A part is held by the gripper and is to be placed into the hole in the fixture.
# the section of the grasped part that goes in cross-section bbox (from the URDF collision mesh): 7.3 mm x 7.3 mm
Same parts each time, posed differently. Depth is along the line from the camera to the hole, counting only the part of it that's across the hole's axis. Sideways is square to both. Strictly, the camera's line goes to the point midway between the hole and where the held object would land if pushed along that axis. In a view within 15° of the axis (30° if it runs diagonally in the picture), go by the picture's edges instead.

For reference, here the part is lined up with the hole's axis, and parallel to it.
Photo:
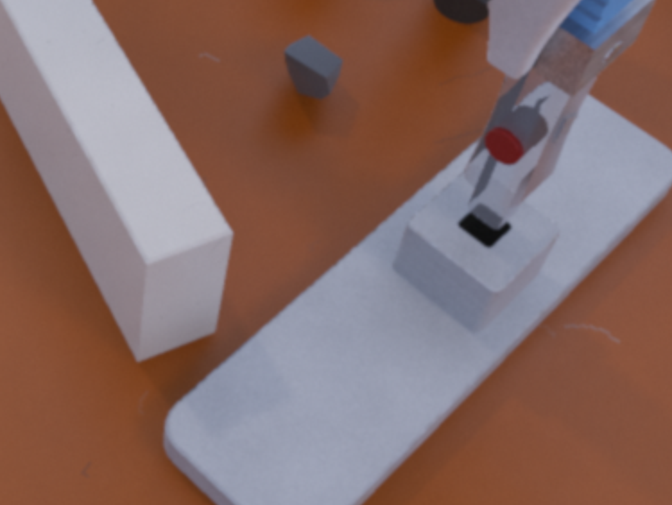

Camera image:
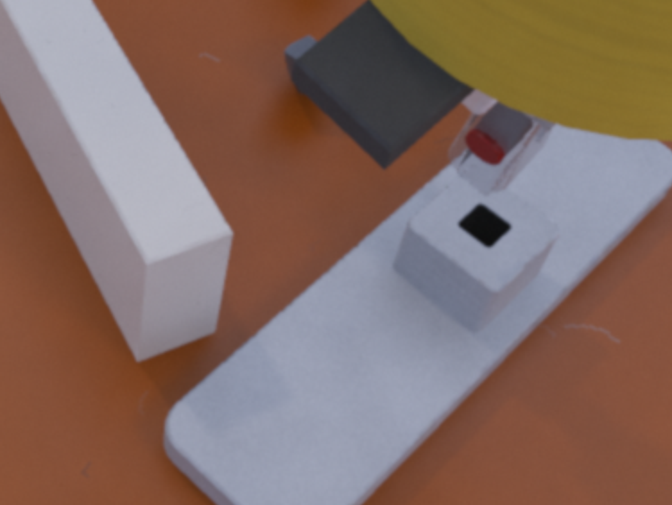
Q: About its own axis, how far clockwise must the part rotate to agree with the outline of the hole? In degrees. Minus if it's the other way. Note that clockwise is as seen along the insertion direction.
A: 2

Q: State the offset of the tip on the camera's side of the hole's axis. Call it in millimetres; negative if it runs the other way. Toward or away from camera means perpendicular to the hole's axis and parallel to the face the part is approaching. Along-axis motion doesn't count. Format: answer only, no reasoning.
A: 3

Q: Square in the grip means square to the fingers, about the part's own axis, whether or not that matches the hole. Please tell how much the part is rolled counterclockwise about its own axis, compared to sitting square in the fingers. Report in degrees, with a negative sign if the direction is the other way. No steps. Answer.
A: 5

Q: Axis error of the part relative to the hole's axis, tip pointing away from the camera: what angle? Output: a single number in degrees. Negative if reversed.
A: 17

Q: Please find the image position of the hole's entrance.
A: (484, 225)

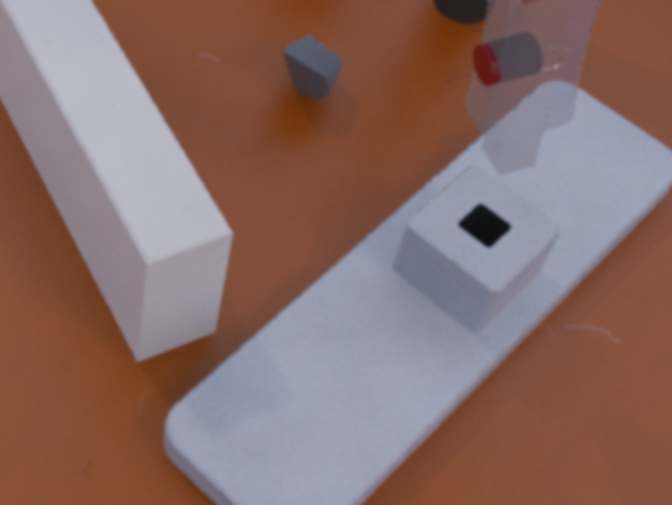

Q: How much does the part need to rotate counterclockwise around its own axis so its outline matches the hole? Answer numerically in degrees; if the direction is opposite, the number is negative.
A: 28

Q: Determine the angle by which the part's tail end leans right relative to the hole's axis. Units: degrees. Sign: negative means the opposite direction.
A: -7

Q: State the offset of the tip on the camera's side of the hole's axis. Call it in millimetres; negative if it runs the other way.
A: 3

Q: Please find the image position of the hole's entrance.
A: (484, 225)

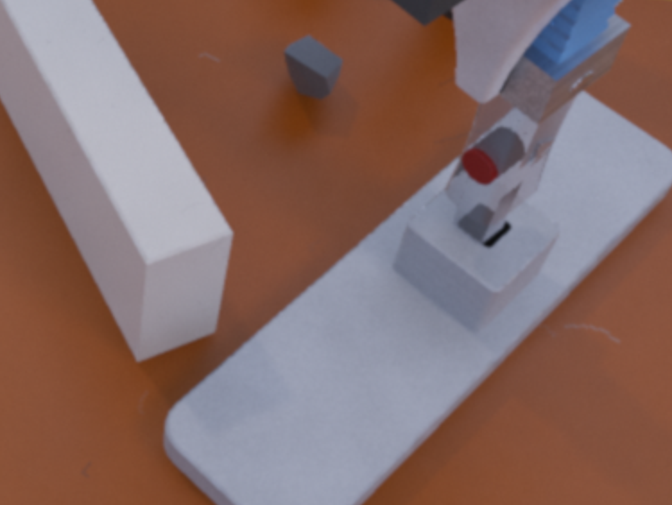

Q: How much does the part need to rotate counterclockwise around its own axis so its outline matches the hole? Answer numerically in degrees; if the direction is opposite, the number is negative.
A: 5

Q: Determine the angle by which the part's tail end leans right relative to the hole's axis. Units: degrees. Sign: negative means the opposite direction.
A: -1

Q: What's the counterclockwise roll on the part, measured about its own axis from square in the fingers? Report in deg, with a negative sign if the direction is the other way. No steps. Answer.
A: 0

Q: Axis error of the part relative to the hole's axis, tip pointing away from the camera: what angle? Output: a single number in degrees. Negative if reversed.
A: 2

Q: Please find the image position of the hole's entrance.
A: (484, 225)

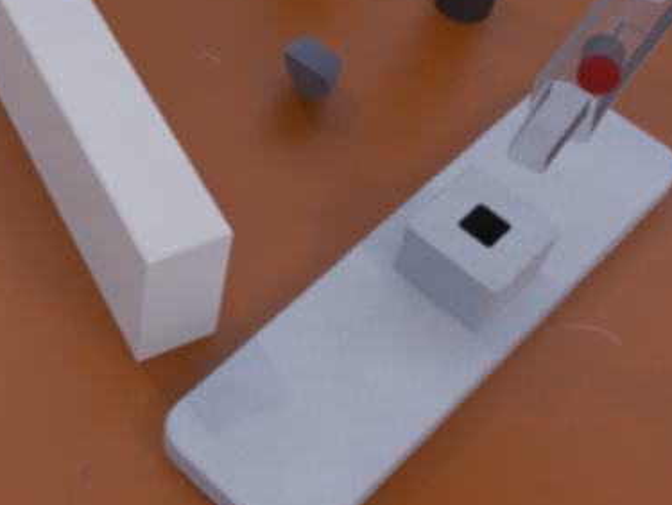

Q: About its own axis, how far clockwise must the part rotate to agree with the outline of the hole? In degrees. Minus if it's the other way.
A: 22

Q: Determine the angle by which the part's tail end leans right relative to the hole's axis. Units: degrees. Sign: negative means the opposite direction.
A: 10

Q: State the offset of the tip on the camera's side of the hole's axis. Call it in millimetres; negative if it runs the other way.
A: -5

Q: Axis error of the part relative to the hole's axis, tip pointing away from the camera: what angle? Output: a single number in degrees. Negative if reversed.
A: -15

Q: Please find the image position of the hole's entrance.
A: (484, 225)

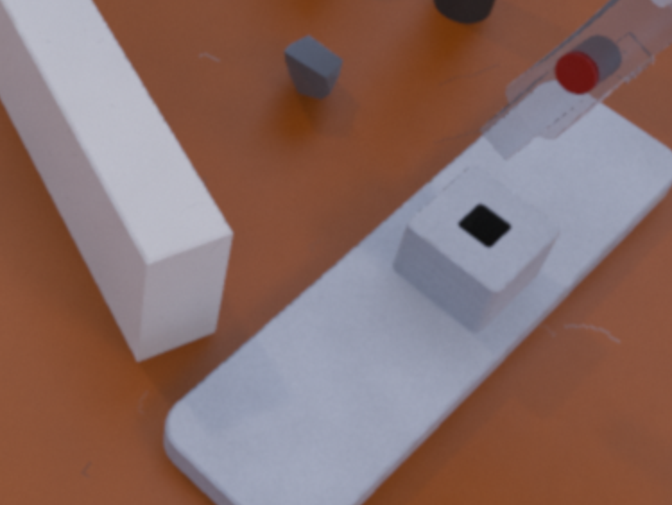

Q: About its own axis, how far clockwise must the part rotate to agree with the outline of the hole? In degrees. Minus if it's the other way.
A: -2

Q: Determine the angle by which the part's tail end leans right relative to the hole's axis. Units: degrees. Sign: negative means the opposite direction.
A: 20

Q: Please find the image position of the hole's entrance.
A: (484, 225)

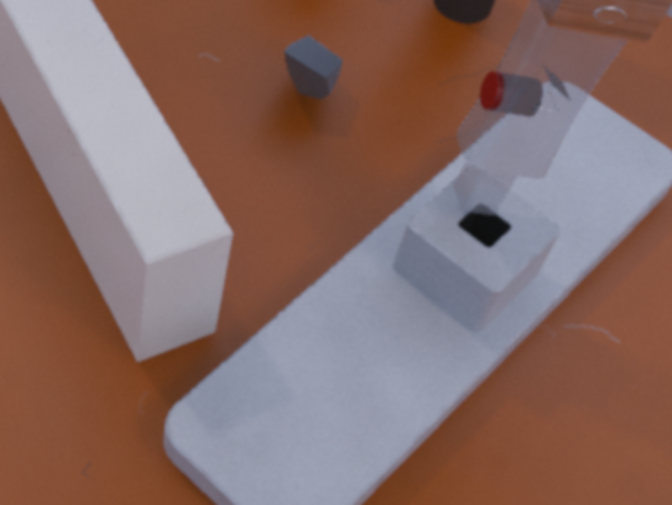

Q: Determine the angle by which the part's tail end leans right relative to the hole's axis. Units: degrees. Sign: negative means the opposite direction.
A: 6

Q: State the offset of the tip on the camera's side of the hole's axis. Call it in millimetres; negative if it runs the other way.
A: -1

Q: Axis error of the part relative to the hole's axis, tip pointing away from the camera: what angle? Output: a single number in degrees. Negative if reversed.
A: -14

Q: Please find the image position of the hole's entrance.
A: (484, 225)

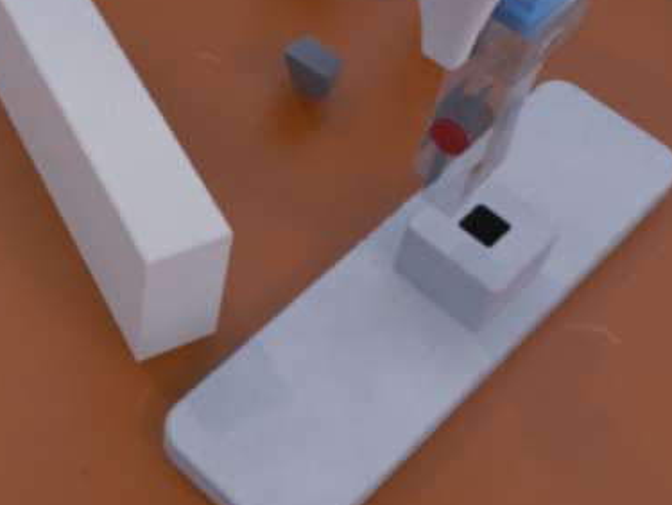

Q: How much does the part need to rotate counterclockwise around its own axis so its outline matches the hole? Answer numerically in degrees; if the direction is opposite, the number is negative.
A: -1

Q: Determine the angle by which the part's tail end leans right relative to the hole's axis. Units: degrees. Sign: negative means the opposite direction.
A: -1

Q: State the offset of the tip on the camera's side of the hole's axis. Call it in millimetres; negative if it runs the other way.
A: 6

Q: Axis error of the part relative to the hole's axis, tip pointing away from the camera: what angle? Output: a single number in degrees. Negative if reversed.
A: 2

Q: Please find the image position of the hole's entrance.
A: (484, 225)
